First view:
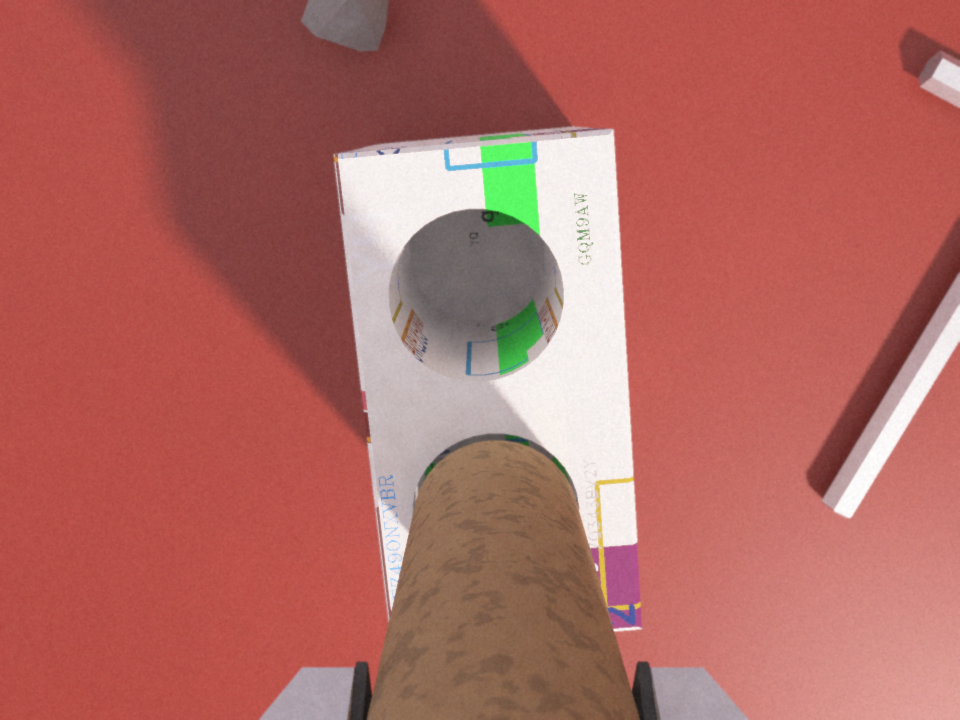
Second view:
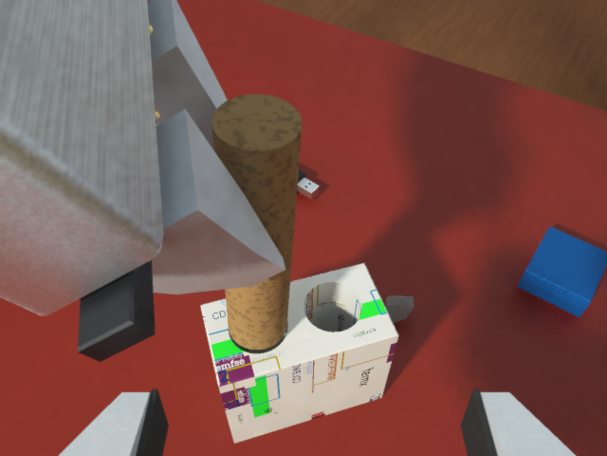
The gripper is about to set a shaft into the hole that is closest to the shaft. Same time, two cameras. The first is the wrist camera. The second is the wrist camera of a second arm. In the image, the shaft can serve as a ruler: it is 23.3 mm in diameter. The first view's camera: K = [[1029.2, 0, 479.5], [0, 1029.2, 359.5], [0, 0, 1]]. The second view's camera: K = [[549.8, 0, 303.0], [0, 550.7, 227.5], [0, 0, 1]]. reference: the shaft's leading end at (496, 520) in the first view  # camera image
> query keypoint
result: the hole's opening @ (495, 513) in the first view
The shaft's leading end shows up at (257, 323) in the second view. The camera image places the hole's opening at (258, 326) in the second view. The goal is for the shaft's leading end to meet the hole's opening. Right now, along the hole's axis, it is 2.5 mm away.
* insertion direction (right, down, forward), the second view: [0.00, 0.64, 0.77]
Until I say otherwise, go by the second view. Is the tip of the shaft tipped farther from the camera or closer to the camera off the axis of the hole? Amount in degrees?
closer, 1°
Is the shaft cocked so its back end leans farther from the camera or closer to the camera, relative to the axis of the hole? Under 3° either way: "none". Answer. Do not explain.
none
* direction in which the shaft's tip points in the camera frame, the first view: [0.01, -0.16, 0.99]
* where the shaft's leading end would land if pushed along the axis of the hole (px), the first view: (495, 514)
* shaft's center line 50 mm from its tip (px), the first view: (501, 692)
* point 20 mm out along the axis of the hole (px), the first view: (498, 573)
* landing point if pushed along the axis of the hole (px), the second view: (258, 326)
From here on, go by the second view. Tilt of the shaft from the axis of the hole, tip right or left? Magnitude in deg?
left, 4°
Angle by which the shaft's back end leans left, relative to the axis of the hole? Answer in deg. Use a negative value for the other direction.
-4
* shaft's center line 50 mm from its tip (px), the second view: (257, 242)
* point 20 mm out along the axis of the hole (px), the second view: (254, 299)
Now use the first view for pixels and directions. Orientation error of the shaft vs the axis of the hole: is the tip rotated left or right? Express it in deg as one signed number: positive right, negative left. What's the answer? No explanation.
0
